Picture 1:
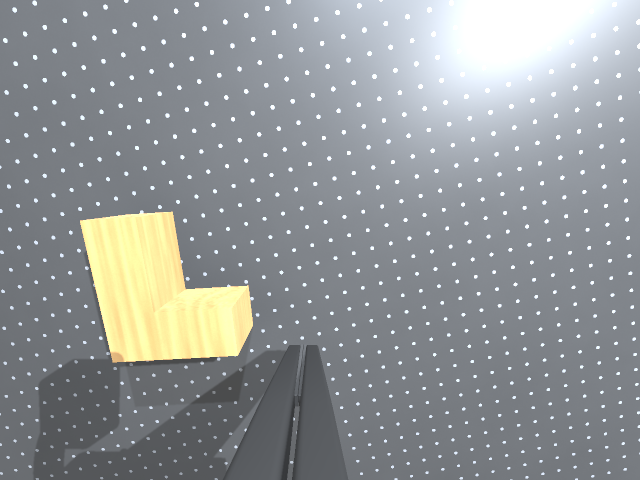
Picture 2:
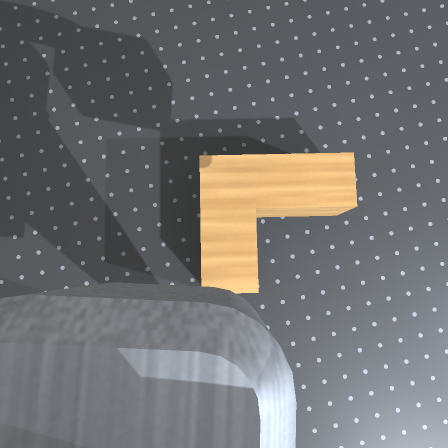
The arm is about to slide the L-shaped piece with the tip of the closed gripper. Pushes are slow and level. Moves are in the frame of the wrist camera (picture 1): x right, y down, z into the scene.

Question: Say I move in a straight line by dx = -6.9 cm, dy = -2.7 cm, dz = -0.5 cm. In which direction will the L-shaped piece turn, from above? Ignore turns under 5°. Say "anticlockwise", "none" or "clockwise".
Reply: none

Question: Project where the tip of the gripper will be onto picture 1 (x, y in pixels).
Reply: (186, 306)

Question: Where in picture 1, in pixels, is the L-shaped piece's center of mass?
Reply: (167, 295)

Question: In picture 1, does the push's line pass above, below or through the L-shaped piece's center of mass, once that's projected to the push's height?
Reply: Through it

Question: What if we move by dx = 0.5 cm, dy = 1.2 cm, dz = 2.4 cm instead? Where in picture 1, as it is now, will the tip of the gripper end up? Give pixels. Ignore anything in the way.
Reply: (312, 352)
